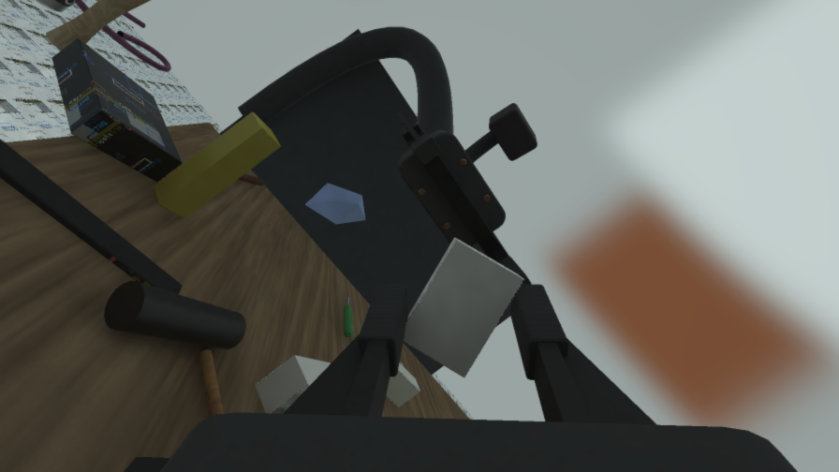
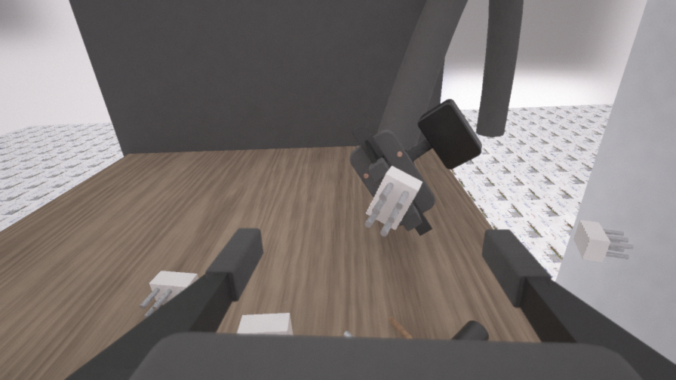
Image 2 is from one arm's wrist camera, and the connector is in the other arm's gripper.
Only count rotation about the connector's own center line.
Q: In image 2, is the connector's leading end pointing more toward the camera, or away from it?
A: toward

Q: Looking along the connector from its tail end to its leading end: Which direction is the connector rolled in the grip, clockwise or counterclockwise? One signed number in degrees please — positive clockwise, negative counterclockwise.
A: 31

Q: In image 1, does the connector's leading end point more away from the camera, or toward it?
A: away

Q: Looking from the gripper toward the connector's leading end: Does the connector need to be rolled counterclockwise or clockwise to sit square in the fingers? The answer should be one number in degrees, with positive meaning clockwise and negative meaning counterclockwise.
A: -31

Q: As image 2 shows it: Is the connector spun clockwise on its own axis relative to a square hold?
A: no
